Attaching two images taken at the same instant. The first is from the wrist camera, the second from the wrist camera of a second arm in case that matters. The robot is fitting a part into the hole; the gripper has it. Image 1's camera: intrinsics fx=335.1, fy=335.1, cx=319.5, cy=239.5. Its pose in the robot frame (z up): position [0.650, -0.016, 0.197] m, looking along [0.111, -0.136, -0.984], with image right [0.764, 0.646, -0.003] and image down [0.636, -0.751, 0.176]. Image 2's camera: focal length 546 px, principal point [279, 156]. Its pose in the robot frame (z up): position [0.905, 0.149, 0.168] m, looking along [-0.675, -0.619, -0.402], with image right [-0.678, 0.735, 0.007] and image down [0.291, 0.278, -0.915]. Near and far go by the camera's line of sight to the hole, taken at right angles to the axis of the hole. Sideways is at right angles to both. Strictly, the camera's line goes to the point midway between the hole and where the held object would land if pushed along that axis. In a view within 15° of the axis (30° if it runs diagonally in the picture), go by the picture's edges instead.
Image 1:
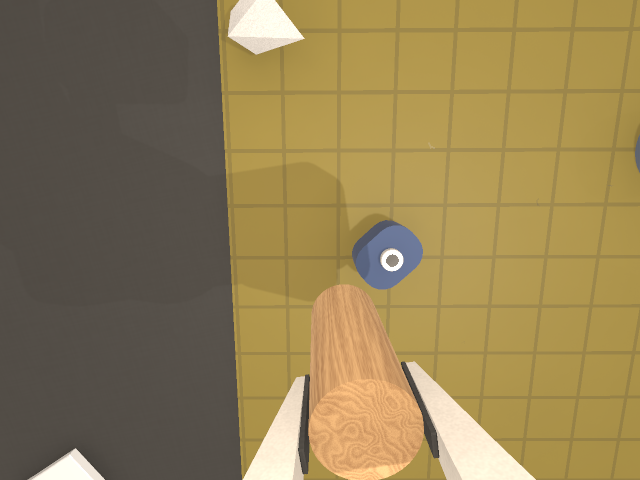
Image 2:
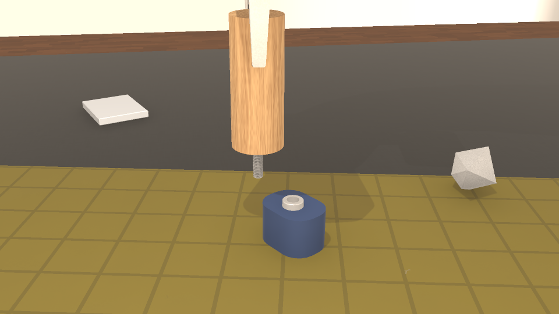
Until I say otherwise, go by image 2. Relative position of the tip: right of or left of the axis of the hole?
left
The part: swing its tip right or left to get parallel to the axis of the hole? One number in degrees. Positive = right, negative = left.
0.0
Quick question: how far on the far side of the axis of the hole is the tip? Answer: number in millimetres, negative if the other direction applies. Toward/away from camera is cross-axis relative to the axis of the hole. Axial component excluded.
27.8
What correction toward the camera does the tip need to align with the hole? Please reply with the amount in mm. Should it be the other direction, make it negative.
27.8
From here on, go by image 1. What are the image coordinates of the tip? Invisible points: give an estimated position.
[340, 299]
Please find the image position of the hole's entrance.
[392, 260]
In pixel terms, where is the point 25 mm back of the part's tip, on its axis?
[344, 319]
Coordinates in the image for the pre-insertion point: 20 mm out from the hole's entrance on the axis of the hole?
[401, 270]
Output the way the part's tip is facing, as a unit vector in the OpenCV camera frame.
[-0.01, -0.17, 0.98]
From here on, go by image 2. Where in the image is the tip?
[258, 176]
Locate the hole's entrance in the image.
[293, 199]
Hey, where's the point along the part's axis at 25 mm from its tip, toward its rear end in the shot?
[257, 137]
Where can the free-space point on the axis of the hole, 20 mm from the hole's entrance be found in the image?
[293, 166]
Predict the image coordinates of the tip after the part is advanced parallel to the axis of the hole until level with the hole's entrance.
[258, 177]
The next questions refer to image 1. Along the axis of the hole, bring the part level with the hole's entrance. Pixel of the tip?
[340, 299]
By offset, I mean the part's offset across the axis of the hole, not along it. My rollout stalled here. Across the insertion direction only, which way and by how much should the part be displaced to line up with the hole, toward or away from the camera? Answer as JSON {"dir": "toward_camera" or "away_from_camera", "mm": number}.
{"dir": "toward_camera", "mm": 8.1}
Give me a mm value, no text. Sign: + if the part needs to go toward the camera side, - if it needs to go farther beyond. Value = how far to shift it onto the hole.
8.1
